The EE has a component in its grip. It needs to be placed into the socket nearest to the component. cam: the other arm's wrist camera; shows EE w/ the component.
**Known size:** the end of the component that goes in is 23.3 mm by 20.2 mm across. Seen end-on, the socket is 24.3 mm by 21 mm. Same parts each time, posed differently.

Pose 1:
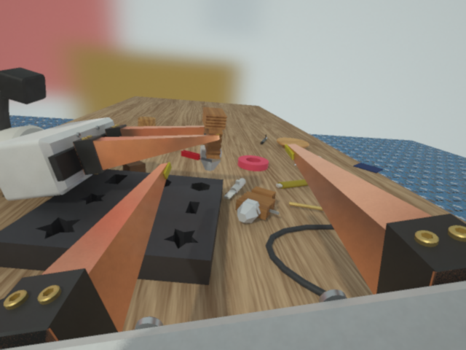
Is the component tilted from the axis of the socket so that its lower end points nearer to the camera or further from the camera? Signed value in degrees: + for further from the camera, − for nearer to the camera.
8
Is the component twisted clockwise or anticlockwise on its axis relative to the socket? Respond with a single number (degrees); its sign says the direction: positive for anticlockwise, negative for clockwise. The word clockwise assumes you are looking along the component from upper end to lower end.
14
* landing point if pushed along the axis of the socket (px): (207, 190)
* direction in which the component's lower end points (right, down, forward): [-0.13, 0.87, 0.48]

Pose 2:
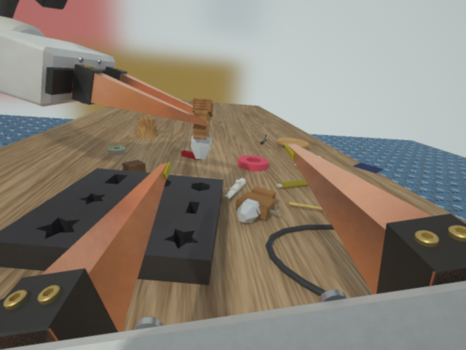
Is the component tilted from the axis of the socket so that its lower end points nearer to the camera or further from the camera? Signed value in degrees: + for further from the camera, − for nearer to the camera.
-19
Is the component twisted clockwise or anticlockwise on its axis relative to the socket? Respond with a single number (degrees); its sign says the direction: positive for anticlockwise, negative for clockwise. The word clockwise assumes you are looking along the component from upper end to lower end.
0
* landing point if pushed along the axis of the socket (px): (199, 185)
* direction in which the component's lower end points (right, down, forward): [-0.06, 1.00, 0.03]

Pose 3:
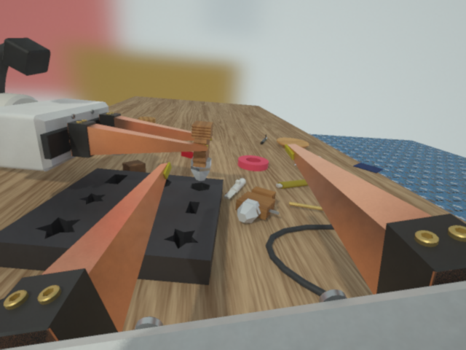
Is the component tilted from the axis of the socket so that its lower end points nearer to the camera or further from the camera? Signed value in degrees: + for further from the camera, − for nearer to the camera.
0
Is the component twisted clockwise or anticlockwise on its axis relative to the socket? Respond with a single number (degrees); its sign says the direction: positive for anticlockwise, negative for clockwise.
0
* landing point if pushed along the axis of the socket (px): (200, 186)
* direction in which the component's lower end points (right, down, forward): [-0.09, 0.93, 0.36]
